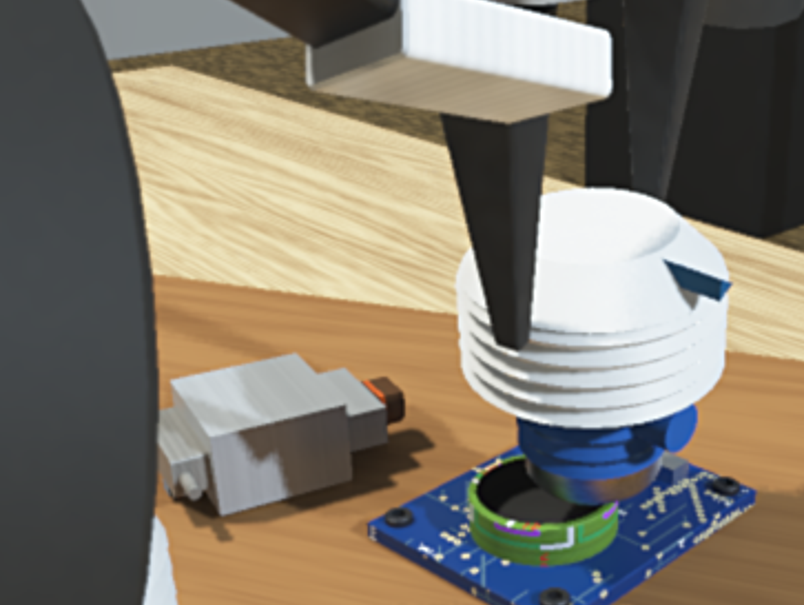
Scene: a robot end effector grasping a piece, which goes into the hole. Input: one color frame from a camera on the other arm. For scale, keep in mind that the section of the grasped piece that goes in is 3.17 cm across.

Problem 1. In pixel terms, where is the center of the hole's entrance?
(543, 488)
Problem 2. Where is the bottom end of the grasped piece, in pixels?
(593, 464)
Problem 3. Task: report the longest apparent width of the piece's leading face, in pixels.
128 px
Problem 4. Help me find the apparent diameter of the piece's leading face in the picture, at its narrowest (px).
76 px
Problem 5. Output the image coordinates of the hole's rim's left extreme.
(475, 488)
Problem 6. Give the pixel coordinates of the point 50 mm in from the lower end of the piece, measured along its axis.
(591, 274)
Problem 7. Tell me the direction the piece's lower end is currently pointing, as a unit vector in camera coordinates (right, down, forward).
[0.02, 0.85, 0.53]
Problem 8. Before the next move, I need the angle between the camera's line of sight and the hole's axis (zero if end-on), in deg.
60°
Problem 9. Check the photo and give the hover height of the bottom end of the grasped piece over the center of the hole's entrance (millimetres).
7 mm
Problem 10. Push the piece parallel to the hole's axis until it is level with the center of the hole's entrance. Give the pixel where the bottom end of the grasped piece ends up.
(593, 489)
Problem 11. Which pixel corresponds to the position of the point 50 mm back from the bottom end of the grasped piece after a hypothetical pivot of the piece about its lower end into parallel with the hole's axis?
(595, 262)
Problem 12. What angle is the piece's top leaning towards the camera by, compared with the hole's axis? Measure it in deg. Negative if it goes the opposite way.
7
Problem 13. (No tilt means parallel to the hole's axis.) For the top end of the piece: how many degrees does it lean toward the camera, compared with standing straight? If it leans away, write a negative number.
+7°
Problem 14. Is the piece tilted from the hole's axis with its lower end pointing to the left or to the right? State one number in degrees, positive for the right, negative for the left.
1
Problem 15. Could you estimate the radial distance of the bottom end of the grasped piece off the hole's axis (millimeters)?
12 mm
